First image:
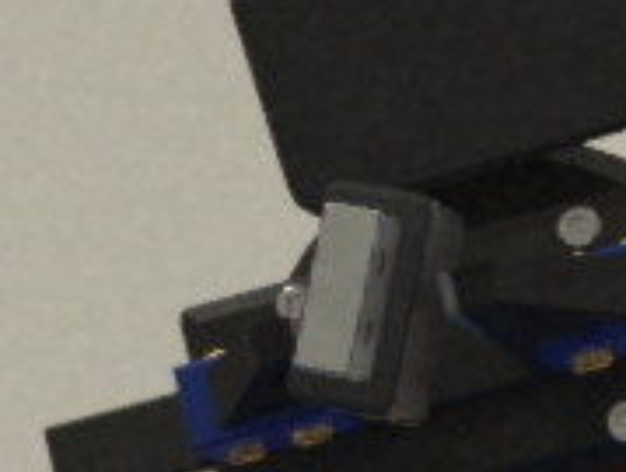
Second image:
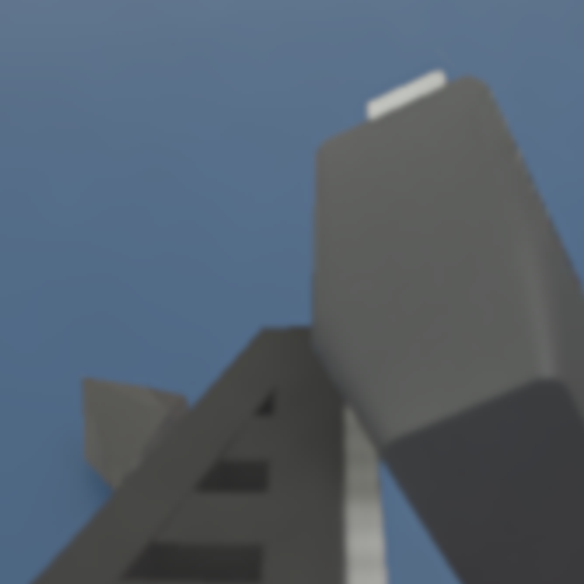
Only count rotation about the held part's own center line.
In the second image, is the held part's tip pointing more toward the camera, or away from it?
Away
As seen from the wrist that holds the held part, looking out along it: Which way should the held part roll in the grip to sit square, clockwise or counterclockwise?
Clockwise
